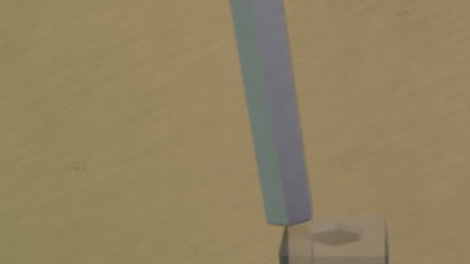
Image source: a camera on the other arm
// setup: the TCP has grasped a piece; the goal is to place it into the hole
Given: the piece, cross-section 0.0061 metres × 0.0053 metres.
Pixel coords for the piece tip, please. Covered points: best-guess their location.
(290, 218)

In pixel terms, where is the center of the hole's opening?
(335, 234)

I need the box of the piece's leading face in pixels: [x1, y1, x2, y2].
[267, 210, 313, 227]

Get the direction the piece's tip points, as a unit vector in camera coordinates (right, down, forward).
[0.11, 0.91, 0.40]

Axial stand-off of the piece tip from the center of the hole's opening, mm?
2.1 mm

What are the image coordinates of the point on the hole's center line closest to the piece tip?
(335, 217)

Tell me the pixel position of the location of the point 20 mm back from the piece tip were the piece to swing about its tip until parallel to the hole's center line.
(284, 42)

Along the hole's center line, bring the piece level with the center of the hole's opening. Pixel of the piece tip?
(291, 235)

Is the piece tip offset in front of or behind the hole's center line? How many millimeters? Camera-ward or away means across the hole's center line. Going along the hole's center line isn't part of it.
in front, 0.3 mm

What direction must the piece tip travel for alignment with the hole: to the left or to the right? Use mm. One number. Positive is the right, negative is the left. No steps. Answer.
5.2

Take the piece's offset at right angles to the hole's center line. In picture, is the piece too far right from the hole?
No

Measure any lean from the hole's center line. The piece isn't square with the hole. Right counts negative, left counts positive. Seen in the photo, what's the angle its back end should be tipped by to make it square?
-6°
